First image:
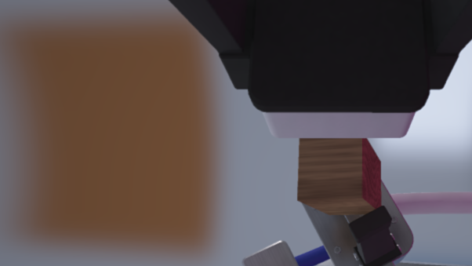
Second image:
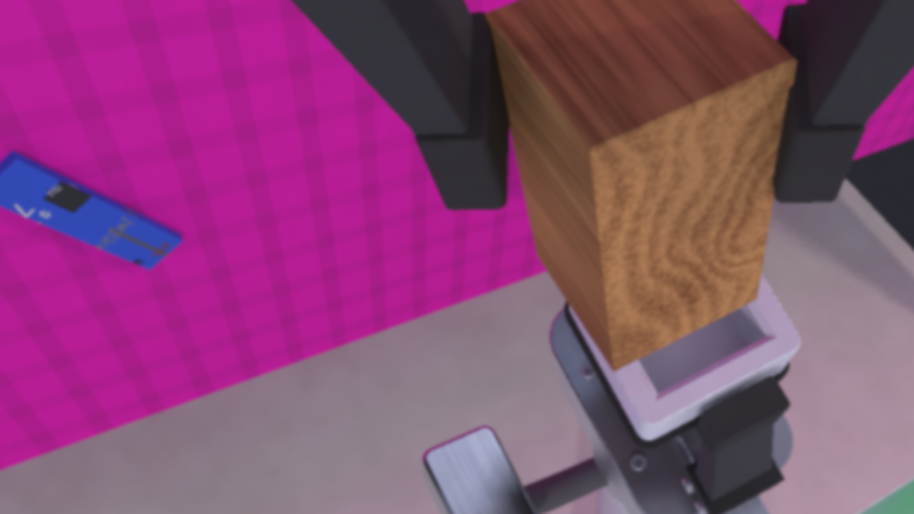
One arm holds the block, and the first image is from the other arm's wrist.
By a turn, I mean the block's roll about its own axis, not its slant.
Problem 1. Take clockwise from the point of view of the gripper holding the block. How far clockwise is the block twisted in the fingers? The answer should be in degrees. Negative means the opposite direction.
-29

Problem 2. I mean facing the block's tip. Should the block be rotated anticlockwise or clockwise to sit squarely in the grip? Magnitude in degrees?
Anticlockwise, 29°
